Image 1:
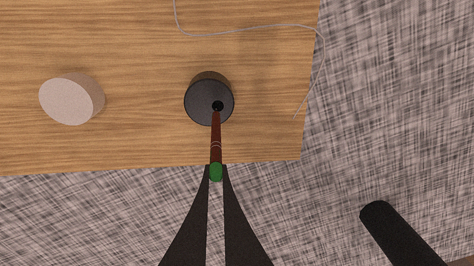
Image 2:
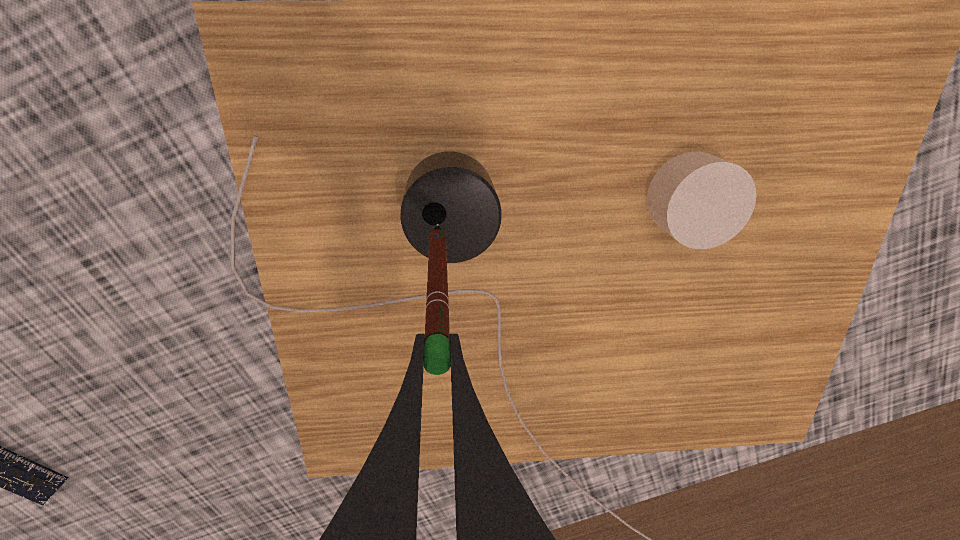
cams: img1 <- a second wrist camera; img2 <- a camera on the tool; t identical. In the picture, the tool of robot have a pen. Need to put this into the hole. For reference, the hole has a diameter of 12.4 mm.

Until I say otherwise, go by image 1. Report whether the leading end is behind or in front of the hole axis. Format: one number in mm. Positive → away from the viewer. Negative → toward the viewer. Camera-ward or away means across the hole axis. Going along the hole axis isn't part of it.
-1
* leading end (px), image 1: (216, 108)
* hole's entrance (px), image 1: (217, 106)
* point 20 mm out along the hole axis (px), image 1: (217, 112)
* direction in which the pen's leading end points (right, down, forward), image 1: [-0.08, -0.43, 0.90]
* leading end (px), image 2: (437, 224)
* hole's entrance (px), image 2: (434, 214)
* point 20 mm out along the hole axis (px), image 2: (433, 227)
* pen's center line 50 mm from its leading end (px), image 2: (437, 268)
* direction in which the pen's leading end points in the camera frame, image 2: [-0.08, -0.43, 0.90]
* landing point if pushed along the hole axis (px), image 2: (437, 216)
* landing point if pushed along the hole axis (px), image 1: (216, 104)
